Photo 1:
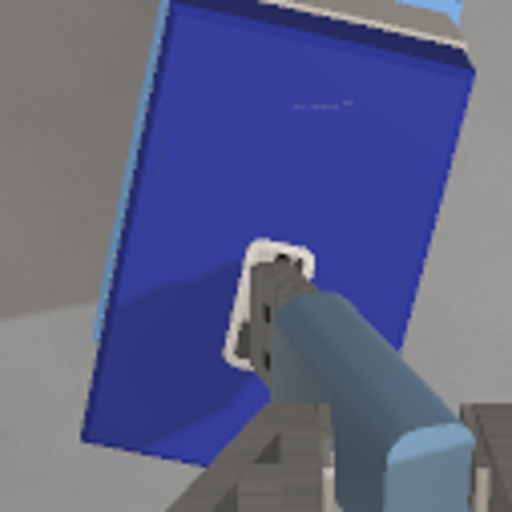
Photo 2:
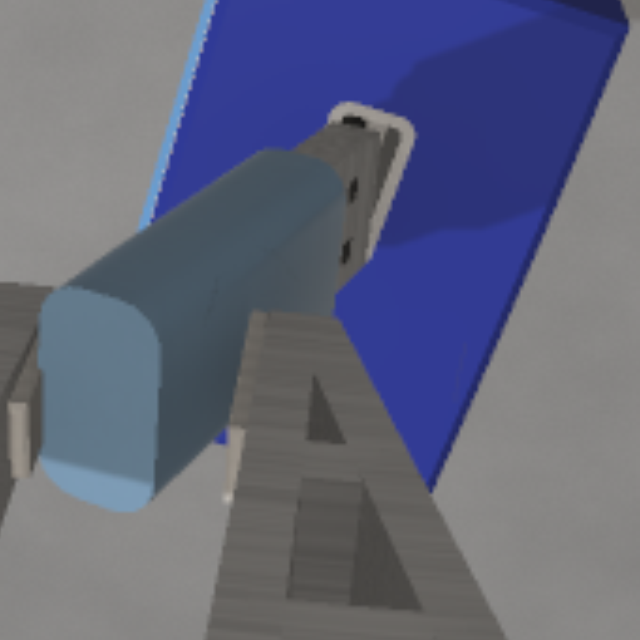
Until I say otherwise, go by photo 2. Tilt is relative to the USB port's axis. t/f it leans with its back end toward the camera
true
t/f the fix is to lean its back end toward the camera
false
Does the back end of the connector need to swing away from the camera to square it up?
Yes
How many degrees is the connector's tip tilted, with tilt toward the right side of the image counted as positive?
20°
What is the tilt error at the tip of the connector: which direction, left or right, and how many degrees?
Right, 20°
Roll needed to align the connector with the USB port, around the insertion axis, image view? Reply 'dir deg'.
cw 13
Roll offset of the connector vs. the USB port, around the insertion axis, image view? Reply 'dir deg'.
ccw 13
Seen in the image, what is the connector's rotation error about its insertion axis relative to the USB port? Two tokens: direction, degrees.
anticlockwise 13
